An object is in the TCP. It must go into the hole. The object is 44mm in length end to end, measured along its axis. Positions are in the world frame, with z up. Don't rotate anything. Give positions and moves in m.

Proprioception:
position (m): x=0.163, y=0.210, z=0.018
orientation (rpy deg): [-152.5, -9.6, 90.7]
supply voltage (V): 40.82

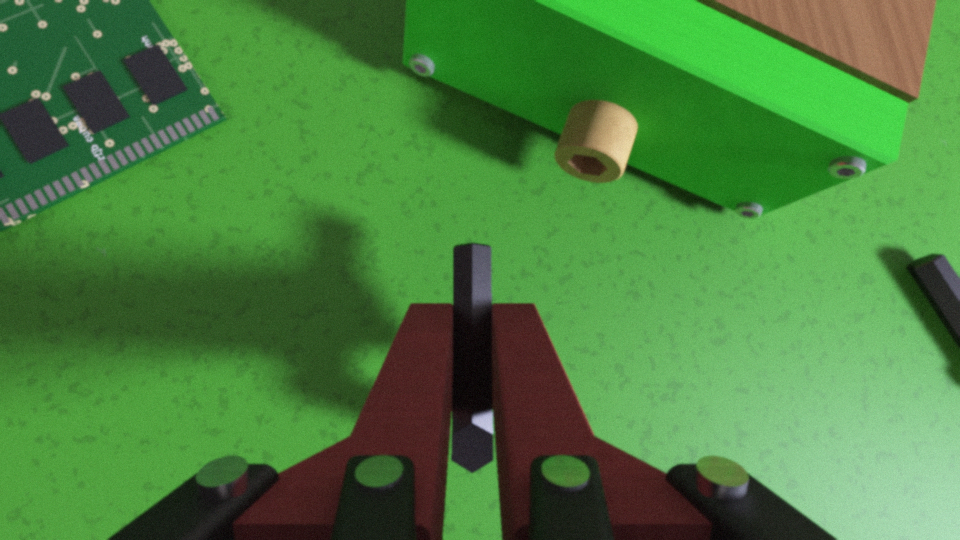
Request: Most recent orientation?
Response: [-152.5, -9.6, 90.7]
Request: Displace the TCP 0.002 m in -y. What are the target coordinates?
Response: x=0.163, y=0.208, z=0.018
